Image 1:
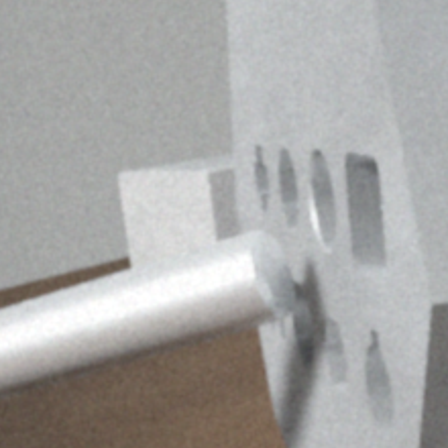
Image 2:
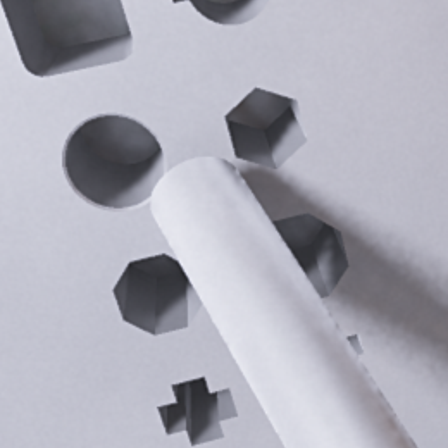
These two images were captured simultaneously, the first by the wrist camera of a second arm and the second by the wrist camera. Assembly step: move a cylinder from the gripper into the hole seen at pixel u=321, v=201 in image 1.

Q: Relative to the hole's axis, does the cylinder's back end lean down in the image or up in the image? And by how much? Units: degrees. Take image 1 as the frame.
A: down, 10°
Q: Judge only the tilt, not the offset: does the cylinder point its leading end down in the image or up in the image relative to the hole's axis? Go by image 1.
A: up
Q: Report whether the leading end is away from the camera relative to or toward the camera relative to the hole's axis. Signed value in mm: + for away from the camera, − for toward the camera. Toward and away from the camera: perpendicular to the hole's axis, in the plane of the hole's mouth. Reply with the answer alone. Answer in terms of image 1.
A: +6
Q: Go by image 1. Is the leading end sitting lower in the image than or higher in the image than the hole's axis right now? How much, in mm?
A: lower, 9 mm
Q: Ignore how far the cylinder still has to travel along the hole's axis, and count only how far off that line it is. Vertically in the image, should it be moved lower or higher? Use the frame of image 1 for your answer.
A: Higher
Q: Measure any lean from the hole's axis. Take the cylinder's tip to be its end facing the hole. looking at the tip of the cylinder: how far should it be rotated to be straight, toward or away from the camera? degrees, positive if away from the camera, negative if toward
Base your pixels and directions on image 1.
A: +32°
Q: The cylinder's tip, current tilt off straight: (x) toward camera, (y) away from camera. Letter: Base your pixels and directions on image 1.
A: x
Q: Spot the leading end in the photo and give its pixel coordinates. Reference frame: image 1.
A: [277, 272]
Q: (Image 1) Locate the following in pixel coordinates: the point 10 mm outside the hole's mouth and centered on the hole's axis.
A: [251, 209]
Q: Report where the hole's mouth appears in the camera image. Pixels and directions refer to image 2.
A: [115, 163]
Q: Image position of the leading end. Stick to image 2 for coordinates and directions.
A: [193, 189]
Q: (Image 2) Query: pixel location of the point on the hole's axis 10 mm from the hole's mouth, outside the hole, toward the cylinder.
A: [111, 182]
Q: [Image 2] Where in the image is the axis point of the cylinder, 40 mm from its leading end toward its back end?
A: [320, 396]
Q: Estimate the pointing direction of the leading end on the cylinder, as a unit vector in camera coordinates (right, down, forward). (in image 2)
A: [-0.52, -0.71, 0.48]
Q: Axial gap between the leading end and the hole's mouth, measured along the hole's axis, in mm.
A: 6 mm
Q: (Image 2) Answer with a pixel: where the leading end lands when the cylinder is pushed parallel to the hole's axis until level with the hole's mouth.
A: [193, 177]
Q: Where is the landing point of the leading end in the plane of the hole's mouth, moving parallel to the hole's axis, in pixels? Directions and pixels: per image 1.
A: [320, 267]
